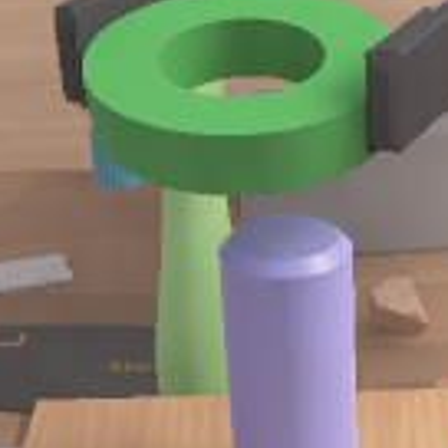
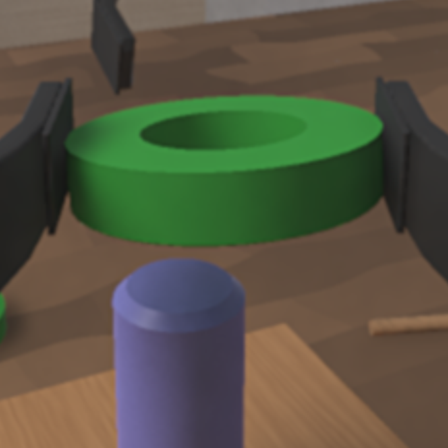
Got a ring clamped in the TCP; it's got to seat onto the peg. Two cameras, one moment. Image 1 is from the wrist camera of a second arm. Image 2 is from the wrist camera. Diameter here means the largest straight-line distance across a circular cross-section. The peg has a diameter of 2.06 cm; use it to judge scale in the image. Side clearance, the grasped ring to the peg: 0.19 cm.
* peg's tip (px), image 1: (284, 236)
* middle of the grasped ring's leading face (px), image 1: (246, 115)
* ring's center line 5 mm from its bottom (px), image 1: (244, 85)
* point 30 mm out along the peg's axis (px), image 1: (275, 43)
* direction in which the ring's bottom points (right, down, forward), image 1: [-0.01, 0.75, 0.66]
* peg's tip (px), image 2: (179, 284)
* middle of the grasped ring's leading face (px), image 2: (226, 193)
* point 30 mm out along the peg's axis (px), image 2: (177, 101)
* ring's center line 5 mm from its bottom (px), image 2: (225, 160)
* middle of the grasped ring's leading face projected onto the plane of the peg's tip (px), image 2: (226, 296)
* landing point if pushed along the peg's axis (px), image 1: (253, 220)
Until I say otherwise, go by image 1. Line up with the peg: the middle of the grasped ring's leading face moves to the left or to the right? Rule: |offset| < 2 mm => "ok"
right
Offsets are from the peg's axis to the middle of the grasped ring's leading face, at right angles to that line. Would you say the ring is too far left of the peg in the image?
Yes
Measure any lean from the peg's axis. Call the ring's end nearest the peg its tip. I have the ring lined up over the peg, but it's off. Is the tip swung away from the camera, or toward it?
Away from the camera.
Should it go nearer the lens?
Yes
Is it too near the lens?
No
